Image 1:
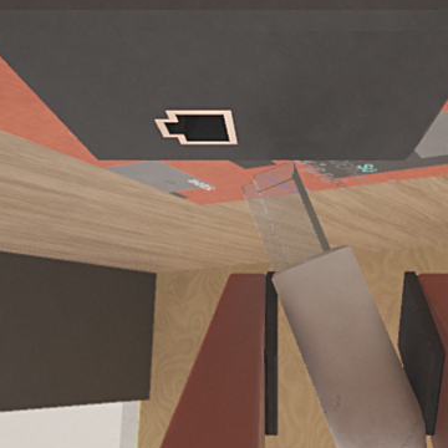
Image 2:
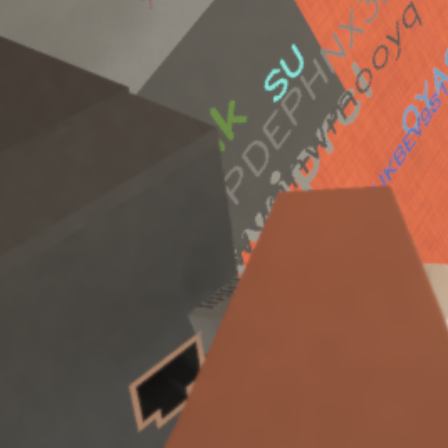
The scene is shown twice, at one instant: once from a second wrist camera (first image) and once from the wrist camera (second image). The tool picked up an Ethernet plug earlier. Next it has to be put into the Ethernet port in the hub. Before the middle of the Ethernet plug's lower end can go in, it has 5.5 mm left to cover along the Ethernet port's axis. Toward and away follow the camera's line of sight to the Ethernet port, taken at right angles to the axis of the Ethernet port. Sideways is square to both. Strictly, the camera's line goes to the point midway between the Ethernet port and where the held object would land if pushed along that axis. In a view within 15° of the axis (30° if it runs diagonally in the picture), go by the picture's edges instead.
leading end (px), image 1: (274, 177)
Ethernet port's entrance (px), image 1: (204, 128)
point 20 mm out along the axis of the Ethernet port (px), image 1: (199, 260)
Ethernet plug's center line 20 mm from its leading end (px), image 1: (322, 294)
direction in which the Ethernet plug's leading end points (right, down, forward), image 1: [-0.37, -0.89, 0.26]
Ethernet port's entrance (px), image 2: (169, 380)
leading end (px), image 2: (223, 311)
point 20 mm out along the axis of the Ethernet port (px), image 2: (264, 441)
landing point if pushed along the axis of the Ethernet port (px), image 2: (198, 297)
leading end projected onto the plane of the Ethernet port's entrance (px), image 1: (274, 145)

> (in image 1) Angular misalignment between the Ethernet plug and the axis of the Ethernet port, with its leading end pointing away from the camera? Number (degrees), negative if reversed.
1.6

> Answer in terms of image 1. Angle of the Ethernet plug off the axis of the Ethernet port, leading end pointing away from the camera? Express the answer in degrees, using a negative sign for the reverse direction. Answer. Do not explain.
1.6

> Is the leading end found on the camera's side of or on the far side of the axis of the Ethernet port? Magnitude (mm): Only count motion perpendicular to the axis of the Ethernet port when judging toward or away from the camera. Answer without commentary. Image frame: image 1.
7.1 mm to the far side

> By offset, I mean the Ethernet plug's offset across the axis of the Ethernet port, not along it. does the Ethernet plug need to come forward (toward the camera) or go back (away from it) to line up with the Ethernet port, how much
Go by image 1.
forward, 7.1 mm

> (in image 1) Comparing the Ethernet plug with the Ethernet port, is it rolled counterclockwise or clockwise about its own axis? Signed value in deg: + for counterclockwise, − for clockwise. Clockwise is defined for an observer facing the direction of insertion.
1.7

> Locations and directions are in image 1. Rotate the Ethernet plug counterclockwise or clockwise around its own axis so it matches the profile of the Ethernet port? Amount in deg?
1.7 deg clockwise

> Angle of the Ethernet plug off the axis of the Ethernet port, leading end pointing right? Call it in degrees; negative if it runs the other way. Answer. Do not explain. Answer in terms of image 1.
-21.5

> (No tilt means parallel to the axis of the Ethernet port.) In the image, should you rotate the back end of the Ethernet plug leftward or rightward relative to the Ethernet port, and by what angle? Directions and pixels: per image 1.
Leftward, 21.5°
